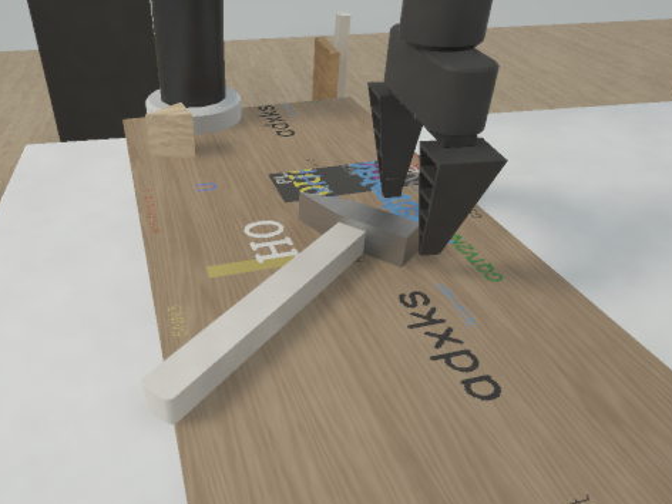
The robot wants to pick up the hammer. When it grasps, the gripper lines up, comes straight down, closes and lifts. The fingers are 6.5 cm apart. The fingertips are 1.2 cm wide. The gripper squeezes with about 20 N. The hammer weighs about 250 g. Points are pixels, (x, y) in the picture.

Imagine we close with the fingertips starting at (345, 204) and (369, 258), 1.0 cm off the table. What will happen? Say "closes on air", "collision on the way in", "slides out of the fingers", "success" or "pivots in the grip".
success
